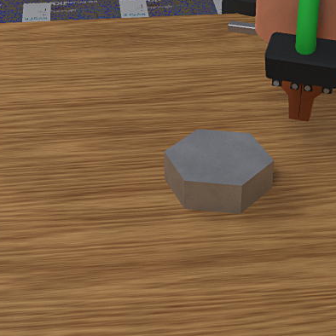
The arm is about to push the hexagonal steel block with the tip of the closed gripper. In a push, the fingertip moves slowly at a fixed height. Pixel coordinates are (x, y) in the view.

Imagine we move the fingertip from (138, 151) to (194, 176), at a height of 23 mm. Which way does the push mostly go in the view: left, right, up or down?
right

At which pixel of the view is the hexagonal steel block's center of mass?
(218, 169)

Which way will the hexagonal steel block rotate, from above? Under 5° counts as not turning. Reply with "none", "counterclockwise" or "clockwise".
counterclockwise
